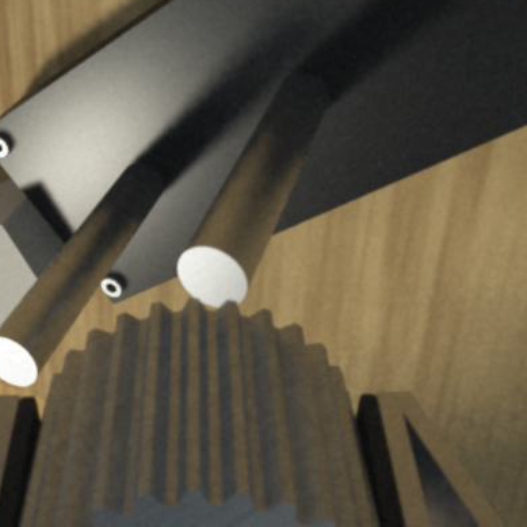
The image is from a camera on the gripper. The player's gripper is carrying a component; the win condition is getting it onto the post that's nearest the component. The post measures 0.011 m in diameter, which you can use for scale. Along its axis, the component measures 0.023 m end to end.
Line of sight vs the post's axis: 46°
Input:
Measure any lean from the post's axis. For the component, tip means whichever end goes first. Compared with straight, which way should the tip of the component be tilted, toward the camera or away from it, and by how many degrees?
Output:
Toward the camera, 8°
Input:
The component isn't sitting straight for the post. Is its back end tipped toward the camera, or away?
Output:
Toward
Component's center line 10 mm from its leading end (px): (198, 497)
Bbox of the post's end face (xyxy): [177, 247, 247, 307]
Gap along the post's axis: 22.1 mm
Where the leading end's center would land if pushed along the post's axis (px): (252, 291)
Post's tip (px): (212, 277)
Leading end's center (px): (198, 418)
